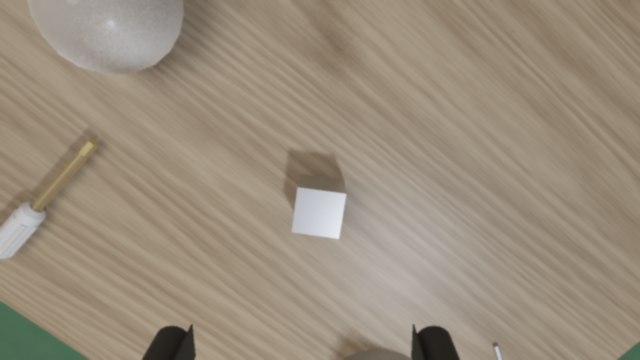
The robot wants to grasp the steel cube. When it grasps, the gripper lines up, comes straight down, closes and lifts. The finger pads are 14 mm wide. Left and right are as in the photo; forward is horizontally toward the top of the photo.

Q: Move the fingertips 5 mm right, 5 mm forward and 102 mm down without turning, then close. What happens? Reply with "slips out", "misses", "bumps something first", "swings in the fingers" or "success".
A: misses
